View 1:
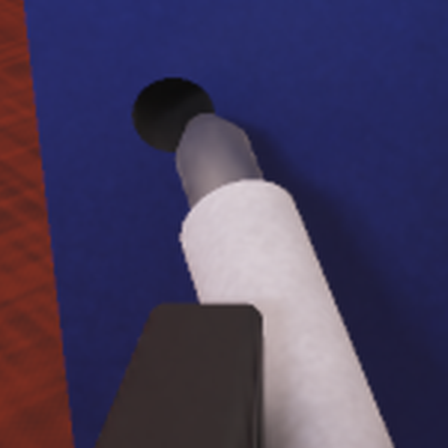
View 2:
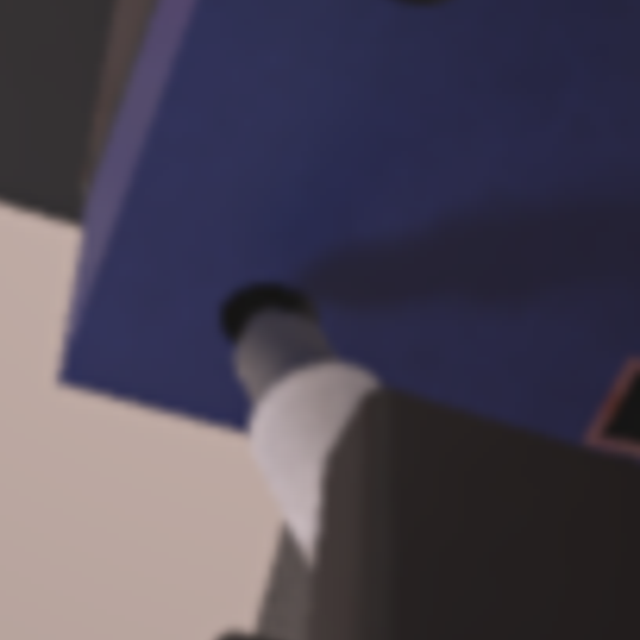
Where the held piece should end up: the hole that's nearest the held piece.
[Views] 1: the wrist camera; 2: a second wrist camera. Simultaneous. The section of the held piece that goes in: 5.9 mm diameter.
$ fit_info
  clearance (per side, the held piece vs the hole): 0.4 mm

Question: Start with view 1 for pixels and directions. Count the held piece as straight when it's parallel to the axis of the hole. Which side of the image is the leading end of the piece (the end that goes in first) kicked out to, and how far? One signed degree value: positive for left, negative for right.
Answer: 16°

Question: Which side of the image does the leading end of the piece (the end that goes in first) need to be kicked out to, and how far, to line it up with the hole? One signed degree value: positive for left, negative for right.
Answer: -16°

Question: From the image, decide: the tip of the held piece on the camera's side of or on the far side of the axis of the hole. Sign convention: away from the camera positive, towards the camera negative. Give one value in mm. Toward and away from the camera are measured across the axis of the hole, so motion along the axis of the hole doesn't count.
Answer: -1.2

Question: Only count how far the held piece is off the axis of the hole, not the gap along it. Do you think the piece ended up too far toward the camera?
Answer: Yes

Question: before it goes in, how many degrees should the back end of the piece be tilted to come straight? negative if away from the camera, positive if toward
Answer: +12°

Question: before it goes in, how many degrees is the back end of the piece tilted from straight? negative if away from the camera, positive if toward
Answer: -12°

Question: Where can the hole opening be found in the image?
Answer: (173, 115)

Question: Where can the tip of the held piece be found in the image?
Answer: (203, 127)

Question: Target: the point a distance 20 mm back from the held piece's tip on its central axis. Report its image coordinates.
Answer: (269, 310)

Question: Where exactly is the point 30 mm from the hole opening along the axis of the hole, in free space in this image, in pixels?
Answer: (150, 326)

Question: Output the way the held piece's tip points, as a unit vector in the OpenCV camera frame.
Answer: [-0.31, -0.49, 0.82]

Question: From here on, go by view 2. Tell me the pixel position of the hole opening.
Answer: (269, 319)

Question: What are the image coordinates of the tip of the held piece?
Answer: (267, 329)

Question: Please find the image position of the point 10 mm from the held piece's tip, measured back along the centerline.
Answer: (314, 412)

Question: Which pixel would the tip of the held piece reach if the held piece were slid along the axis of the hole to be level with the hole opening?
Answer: (269, 289)

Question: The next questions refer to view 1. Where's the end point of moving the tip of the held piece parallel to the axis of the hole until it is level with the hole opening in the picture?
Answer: (204, 104)
